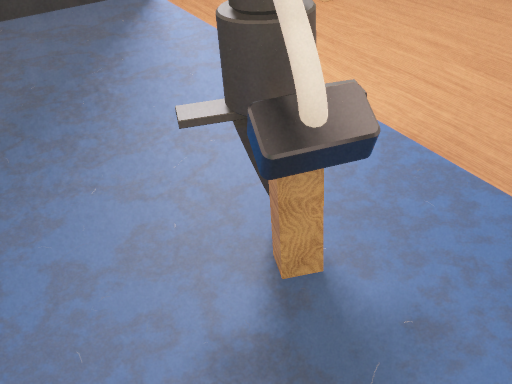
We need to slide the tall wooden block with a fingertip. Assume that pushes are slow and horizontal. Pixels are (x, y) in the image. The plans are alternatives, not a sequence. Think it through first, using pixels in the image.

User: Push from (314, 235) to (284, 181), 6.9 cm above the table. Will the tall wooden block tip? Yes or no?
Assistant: Center of mass: (296, 212)
The push is 6.9 cm up, and the edge of the base is 1.4 cm past the center of mass.
Tipping takes table friction over about 0.2, and most tables have more.
Answer: Yes

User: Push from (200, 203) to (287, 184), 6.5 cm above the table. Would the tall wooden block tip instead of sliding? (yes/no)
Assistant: Center of mass: (296, 212)
The push is 6.5 cm up, and the edge of the base is 1.4 cm past the center of mass.
Tipping takes table friction over about 0.2, and most tables have more.
Answer: yes
